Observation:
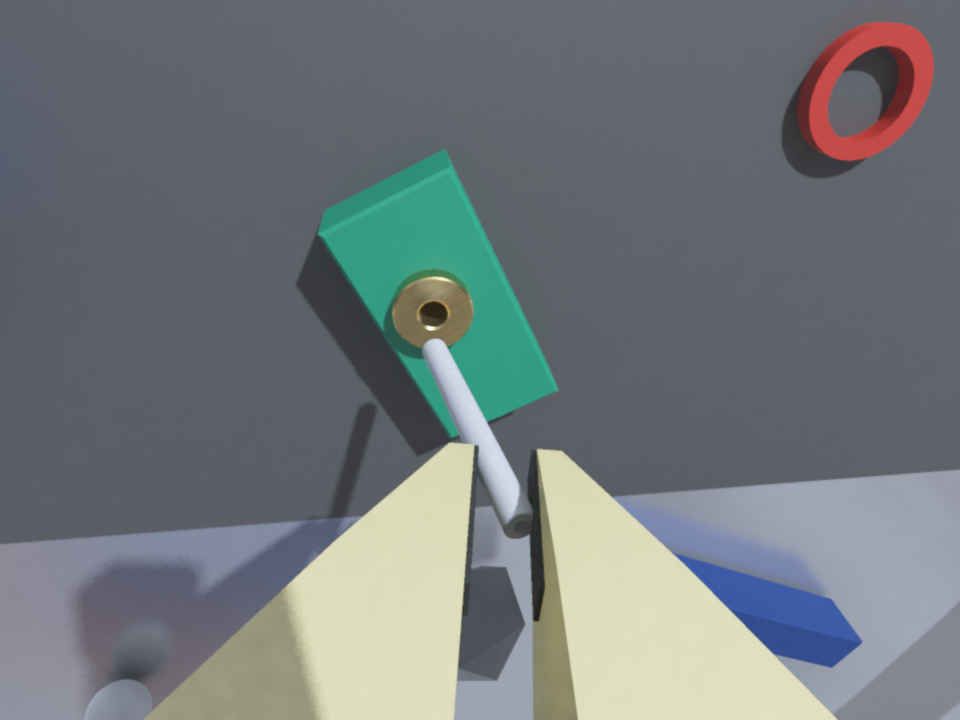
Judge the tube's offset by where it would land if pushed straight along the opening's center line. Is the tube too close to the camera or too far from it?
Too far
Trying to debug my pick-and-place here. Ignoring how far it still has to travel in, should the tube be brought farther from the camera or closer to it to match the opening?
Closer
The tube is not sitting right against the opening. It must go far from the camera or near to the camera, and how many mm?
Near to the camera, by 3.1 mm.
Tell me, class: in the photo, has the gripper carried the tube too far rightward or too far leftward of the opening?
It has carried it too far leftward.
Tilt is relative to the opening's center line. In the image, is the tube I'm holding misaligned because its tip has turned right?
No
